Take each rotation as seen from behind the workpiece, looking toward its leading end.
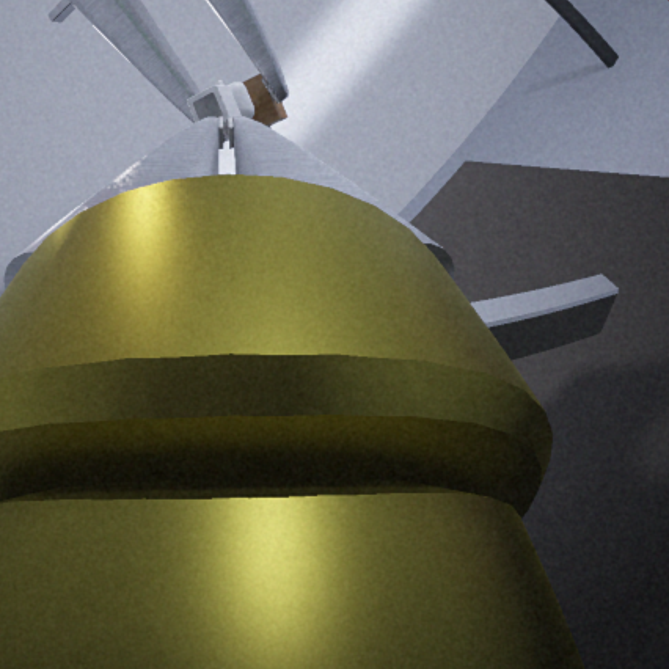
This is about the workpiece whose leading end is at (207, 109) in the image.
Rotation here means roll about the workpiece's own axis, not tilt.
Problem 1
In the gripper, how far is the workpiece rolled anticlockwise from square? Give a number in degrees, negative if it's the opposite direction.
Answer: 11
